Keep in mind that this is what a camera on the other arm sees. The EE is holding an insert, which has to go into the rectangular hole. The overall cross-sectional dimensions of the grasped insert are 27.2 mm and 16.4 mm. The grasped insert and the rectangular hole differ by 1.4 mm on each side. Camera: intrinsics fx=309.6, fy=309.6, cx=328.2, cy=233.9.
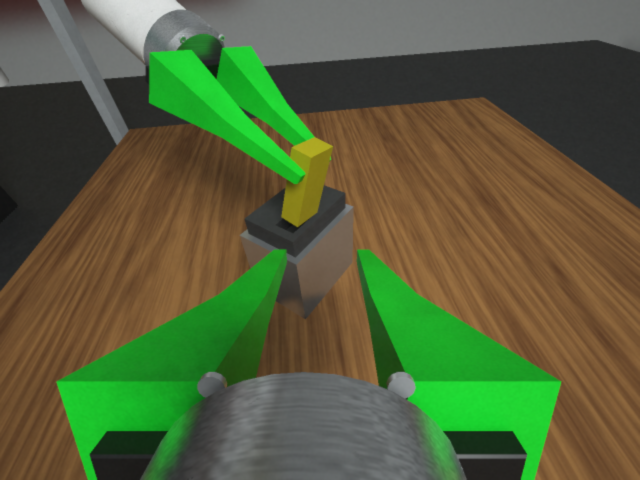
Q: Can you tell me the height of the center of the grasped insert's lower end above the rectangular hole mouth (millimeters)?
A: 7.3 mm
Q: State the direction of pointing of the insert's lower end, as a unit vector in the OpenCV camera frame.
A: [-0.21, 0.73, 0.65]
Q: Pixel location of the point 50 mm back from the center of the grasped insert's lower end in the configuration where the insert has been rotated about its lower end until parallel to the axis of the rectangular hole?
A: [292, 160]
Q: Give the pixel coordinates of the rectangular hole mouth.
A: [295, 219]
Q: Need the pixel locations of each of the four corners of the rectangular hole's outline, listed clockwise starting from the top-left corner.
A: [275, 225], [297, 205], [315, 213], [293, 233]
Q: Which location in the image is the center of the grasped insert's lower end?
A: [299, 214]
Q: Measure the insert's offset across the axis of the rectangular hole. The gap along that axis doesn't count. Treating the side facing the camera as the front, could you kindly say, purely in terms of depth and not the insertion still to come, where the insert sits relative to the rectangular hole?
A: In front of it
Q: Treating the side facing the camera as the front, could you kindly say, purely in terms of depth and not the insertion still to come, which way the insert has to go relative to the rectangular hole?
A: Toward the back
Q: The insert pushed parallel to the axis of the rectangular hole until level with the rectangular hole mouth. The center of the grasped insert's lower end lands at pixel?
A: [300, 221]
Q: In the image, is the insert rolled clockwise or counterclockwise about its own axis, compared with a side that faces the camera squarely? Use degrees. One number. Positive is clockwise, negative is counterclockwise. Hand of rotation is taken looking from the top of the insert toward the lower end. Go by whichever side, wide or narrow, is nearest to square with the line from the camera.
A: 30
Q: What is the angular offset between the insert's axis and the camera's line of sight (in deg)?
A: 52°
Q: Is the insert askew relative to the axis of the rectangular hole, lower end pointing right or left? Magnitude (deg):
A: left, 14°
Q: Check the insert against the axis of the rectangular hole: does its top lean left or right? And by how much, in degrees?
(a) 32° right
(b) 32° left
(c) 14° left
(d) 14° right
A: d
